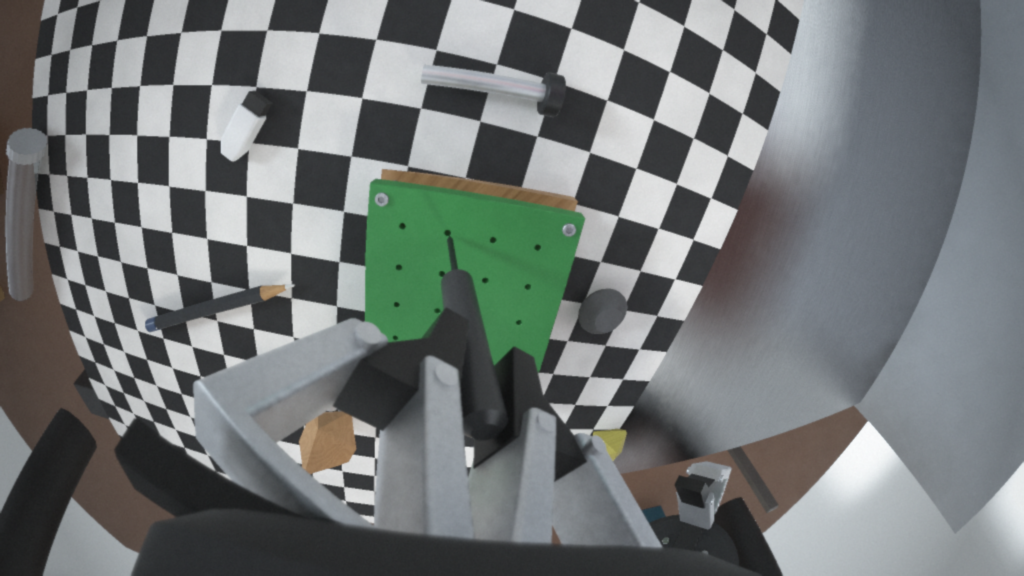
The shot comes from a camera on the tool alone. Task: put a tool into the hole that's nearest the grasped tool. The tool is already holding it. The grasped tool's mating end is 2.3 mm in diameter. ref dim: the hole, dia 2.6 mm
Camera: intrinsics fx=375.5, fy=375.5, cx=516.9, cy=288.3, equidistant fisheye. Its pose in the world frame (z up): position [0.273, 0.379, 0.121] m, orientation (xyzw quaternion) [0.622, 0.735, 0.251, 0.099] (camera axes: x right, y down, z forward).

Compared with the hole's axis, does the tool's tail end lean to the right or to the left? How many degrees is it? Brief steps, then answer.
Tip at [449, 236]
50 mm back along its center line: [463, 320]
If it were straight, that would be at [431, 305]
The difference has a component of 34.9 px to the right
At about 3.85 px/mm, that's 34.9 / 3.85 = 9.1 mm
Its tail end leans asin(9.1 / 50) = 10° that way, so its tip points to the left
So: 10 degrees right
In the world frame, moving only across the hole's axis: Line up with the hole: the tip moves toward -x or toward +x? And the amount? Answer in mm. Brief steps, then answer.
Move to the right ≈ -1.0 mm, along [0.12, 0.99, 0.10]
Move further from the camera ≈ -0.4 mm, along [0.99, -0.12, -0.01]
x: -1.0 × 0.12 + -0.4 × 0.99 = -0.5 mm
So: 0.5 mm -x
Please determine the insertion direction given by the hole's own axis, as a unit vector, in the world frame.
[0.00, 0.10, -1.00]
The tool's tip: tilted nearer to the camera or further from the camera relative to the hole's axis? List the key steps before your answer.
Tip at [449, 236]
50 mm back along its center line: [463, 320]
If it were straight, that would be at [431, 305]
The difference has a component of 8.8 px further from the camera
At about 3.25 px/mm, that's 8.8 / 3.25 = 2.7 mm
Its tail end leans asin(2.7 / 50) = 3° that way, so its tip points nearer to the camera
So: Nearer
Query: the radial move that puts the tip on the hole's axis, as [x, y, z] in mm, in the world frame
[-0.5, -0.9, -0.1]
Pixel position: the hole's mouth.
[447, 233]
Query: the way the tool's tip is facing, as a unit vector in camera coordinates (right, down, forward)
[-0.22, -0.56, 0.80]
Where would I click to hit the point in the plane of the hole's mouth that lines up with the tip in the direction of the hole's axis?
[449, 234]
